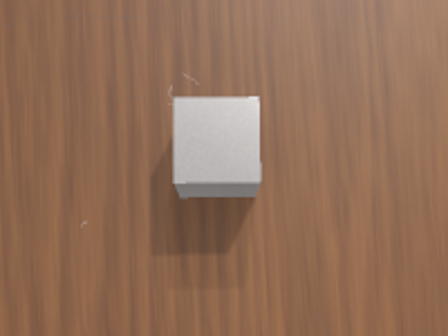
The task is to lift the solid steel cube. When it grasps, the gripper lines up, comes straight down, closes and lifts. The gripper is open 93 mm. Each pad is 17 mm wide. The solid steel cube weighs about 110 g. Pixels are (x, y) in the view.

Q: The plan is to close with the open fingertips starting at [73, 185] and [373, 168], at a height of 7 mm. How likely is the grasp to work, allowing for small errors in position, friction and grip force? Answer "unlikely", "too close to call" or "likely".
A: likely
